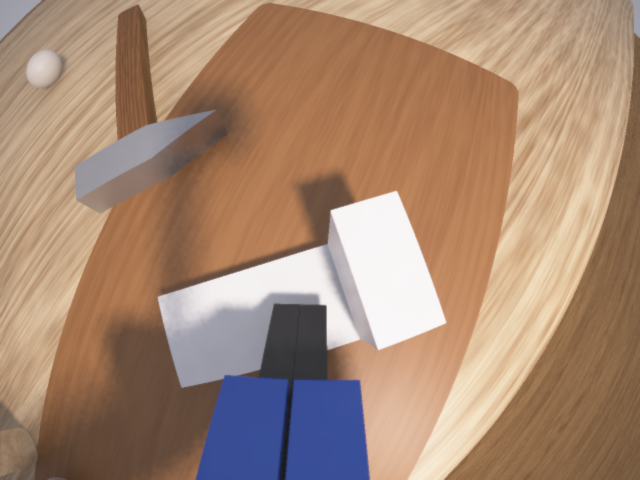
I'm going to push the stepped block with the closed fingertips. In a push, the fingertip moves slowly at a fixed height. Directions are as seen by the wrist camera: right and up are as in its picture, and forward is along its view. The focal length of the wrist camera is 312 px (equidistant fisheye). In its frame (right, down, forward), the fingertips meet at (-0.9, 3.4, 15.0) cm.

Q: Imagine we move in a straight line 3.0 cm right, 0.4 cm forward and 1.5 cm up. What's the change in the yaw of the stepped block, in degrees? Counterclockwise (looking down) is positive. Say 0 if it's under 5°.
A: 0

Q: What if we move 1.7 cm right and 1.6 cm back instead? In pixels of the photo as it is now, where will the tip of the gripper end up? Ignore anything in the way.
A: (336, 318)

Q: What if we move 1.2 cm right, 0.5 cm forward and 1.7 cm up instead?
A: (325, 274)
